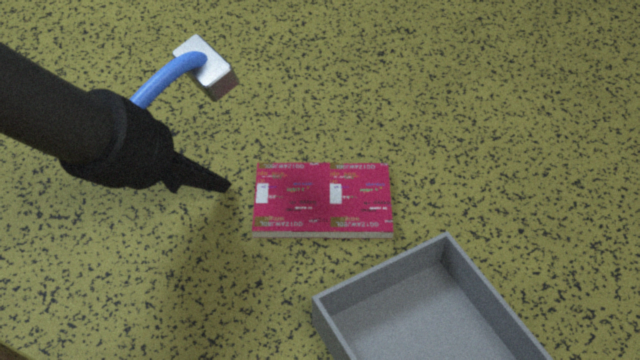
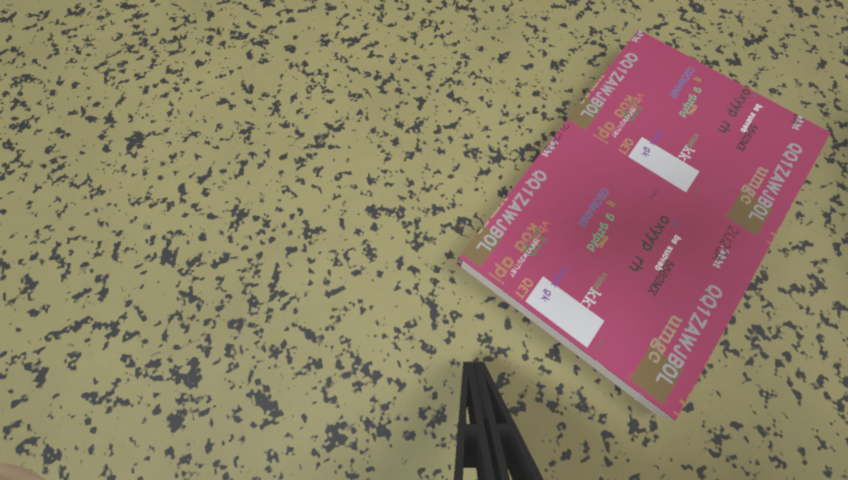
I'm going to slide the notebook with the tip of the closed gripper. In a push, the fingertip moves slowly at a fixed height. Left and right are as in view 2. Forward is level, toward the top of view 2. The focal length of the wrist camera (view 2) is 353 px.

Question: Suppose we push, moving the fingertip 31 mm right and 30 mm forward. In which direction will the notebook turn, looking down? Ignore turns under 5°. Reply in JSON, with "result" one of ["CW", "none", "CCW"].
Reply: {"result": "none"}
